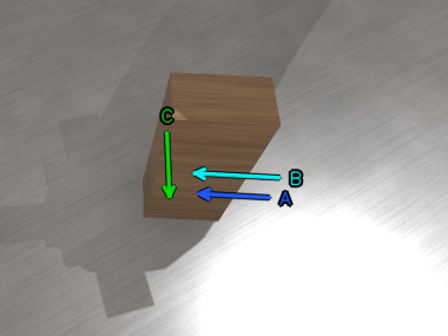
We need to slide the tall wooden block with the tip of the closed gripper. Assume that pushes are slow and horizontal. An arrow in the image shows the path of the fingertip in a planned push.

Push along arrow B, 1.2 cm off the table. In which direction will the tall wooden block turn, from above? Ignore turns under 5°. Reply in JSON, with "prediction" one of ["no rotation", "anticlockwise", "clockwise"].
{"prediction": "anticlockwise"}

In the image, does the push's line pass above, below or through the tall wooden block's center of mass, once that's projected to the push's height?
Above it

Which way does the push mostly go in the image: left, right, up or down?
left

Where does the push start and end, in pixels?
From (279, 177) to (195, 173)
